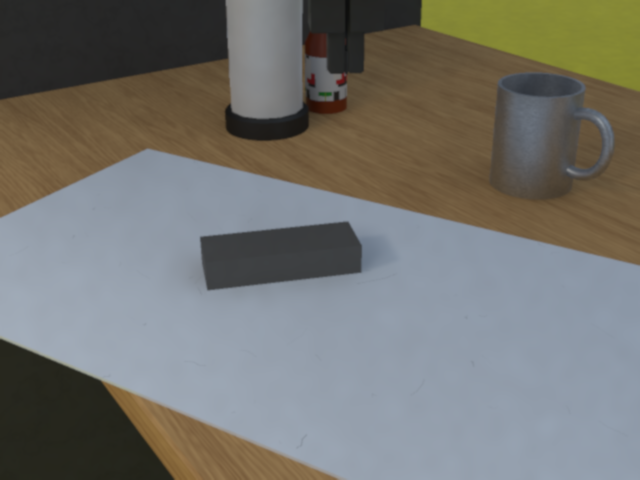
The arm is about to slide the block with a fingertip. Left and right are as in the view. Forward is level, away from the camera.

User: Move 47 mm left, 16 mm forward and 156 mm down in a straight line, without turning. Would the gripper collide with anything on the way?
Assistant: Yes
